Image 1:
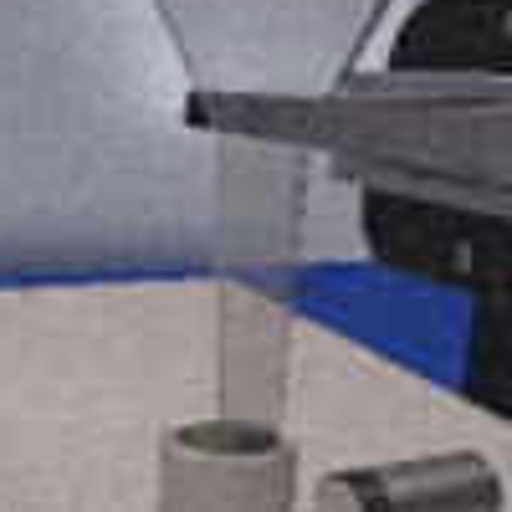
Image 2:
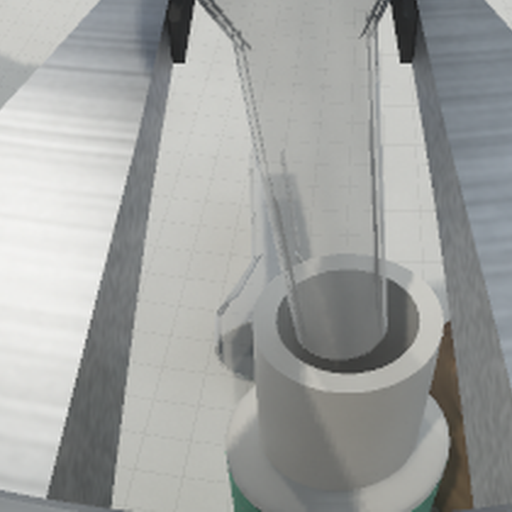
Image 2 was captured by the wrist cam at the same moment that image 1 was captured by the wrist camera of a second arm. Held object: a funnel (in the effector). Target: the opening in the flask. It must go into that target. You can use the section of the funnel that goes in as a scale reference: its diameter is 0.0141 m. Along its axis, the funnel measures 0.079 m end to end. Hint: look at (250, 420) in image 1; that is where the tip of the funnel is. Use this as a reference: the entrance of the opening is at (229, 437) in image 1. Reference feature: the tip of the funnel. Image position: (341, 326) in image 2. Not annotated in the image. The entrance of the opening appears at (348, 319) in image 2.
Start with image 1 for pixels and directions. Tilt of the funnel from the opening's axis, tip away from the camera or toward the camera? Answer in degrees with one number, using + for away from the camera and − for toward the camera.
7
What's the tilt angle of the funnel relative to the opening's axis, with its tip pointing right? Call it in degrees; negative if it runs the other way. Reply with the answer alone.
1
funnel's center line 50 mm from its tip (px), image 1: (265, 127)
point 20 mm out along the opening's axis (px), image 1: (235, 326)
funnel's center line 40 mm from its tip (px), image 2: (311, 90)
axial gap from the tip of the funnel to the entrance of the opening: 3.1 mm
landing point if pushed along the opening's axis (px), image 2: (340, 339)
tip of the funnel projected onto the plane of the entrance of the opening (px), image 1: (249, 437)
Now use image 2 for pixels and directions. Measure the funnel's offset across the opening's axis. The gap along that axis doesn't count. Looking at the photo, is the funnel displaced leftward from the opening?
Yes
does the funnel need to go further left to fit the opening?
no
